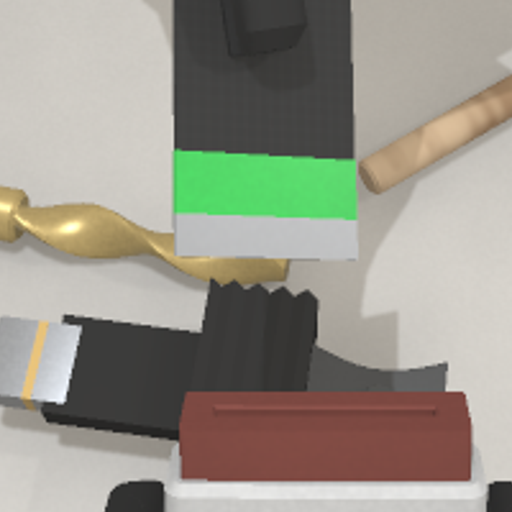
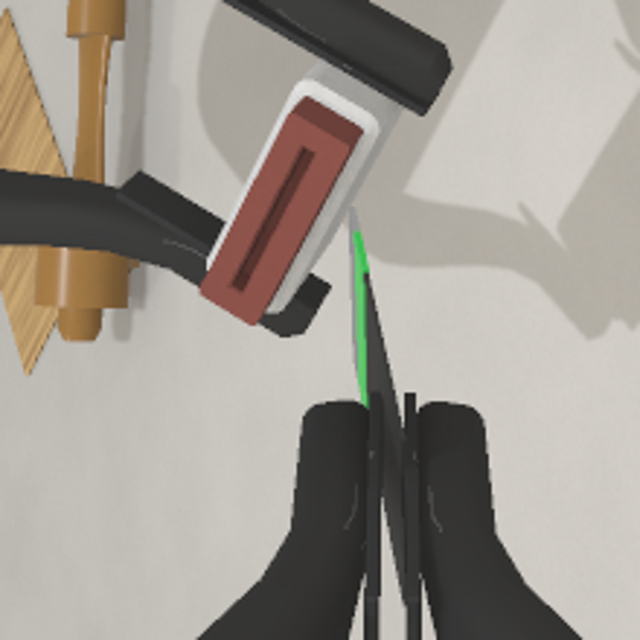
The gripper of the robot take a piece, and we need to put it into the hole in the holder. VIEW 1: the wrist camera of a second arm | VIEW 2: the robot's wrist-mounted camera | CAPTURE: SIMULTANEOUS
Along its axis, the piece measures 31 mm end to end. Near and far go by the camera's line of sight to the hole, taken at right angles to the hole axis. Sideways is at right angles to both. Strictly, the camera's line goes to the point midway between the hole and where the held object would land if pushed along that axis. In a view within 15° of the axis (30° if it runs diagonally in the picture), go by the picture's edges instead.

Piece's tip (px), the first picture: (268, 258)
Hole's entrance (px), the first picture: (325, 410)
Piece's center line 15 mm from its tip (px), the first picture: (266, 105)
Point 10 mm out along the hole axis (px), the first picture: (324, 309)
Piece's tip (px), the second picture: (354, 284)
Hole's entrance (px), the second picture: (271, 222)
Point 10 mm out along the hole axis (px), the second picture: (237, 264)
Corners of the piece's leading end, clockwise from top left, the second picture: (348, 208), (355, 207), (359, 356), (353, 356)
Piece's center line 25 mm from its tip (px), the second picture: (393, 470)
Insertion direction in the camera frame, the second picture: [0.32, -0.31, 0.90]
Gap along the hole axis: 1.03 cm
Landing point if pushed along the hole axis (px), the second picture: (383, 239)
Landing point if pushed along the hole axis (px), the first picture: (270, 355)
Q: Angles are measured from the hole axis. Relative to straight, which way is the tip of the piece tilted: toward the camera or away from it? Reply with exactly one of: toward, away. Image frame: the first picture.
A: toward
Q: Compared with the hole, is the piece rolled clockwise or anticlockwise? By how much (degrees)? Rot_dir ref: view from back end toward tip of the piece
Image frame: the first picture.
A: Anticlockwise, 26.3 degrees
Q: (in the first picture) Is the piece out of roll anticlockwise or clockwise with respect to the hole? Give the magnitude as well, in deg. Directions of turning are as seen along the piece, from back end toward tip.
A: Anticlockwise, 26.3 degrees
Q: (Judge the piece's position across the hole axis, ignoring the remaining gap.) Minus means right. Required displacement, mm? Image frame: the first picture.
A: -5.2 mm
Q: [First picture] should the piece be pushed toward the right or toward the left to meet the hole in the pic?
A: toward the right
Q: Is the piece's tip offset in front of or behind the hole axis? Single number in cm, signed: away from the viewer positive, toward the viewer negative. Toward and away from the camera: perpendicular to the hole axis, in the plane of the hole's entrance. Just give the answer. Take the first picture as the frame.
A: 1.14
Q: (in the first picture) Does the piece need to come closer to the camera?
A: Yes.
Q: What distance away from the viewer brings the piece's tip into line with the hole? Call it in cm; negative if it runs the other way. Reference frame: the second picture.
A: 0.66
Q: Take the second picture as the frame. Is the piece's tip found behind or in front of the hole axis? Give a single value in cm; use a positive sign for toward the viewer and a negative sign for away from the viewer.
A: 0.66
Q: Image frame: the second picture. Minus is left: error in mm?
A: 10.6 mm
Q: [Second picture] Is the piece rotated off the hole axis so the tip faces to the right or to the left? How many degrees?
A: Left, 26.6 degrees
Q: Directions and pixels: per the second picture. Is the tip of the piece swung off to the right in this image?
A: No.
